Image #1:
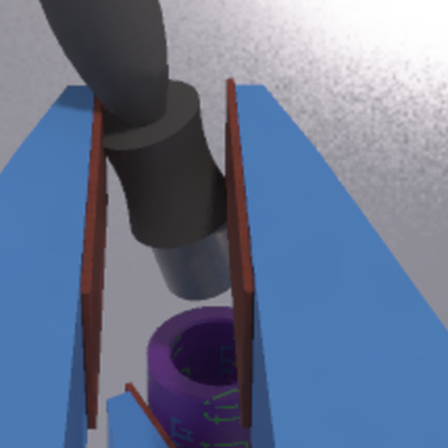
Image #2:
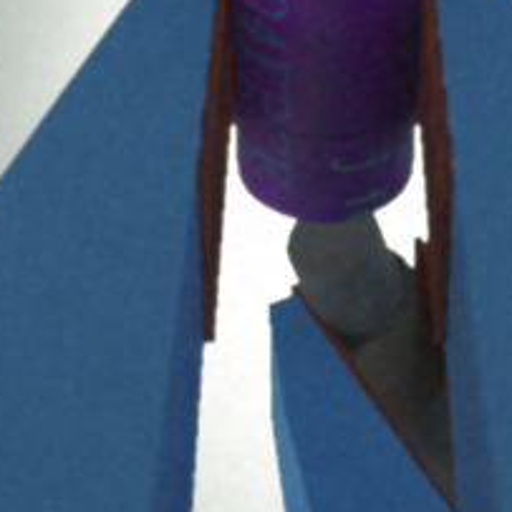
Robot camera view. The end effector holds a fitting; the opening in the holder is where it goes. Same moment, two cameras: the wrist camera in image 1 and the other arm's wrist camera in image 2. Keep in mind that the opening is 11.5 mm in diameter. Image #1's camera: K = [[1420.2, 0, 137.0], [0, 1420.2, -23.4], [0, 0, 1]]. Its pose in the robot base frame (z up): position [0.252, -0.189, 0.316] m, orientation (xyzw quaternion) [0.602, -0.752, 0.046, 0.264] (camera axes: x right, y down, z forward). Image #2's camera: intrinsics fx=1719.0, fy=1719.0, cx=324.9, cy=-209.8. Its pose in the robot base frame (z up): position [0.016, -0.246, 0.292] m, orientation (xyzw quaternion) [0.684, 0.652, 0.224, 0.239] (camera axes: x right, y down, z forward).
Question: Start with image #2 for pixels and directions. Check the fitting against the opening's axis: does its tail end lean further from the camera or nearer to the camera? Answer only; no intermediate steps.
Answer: further
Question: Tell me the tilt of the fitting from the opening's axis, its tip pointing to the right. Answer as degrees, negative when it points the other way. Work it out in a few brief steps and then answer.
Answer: Tip at [331, 236]
30 mm back along its center line: [403, 404]
If it were straight, that would be at [331, 440]
The difference has a component of 72.6 px to the right
At about 9.05 px/mm, that's 72.6 / 9.05 = 8.0 mm
Its tail end leans asin(8.0 / 30) = 15° that way, so its tip points to the left
=> -15
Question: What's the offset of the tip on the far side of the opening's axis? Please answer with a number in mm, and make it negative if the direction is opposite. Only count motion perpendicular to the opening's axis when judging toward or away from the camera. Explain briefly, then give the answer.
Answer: Image #2: tip at [331, 236], opening at [325, 163]
Image #1: tip at [206, 272], opening at [217, 350]
Let g be the gap along the axis, d the offset away from image #2's camera, and s the offset to the right in image #2
s ≈ 0.6 mm
In image #2 it looks 7.2 mm out along the axis: 0.75 g - 0.66 d = 7.2
In image #1 it looks 9.0 mm out along the axis: 0.75 g + 0.57 d - 0.34 s = 9.0
Solving: g = 11.0 mm, d = 1.6 mm
=> 1.6
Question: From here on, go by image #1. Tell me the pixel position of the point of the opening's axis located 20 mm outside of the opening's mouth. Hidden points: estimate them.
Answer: [218, 218]
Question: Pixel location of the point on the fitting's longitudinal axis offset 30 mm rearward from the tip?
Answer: [127, 69]
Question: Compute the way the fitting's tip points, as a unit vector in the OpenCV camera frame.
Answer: [0.31, 0.84, 0.44]
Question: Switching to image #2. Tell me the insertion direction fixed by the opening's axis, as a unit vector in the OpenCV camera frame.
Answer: [0.00, -0.87, -0.49]
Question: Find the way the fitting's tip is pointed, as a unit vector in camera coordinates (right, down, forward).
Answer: [-0.27, -0.77, -0.57]
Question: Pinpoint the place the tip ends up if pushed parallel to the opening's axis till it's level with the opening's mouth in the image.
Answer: [331, 151]
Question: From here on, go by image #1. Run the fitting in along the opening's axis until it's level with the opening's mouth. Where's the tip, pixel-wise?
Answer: [206, 344]
